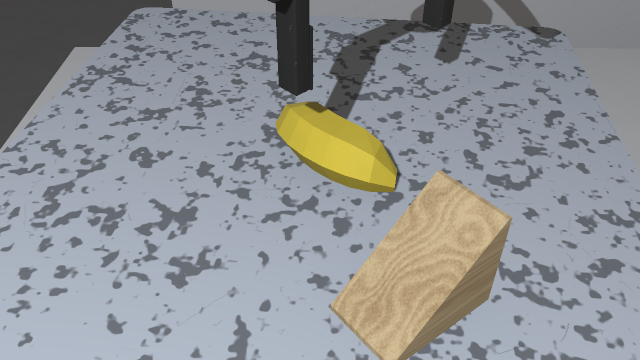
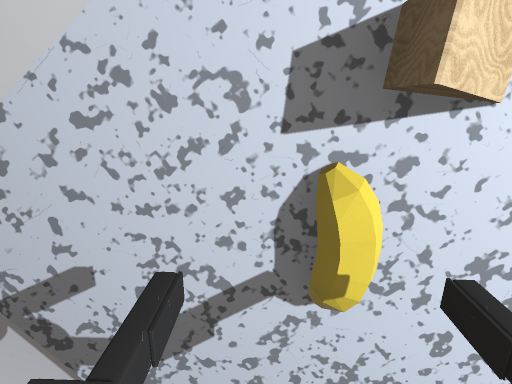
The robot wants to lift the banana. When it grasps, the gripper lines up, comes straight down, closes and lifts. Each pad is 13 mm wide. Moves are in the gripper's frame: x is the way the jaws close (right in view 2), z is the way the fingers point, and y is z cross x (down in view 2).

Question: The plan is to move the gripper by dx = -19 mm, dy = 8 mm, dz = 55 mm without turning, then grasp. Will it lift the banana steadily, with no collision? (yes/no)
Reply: no
